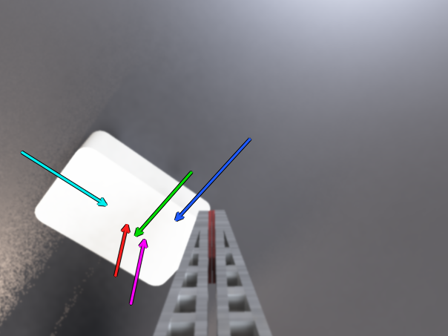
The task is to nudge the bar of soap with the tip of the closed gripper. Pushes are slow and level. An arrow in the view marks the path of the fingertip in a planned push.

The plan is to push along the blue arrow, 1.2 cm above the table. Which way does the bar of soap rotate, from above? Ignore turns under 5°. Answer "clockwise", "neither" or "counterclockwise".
clockwise
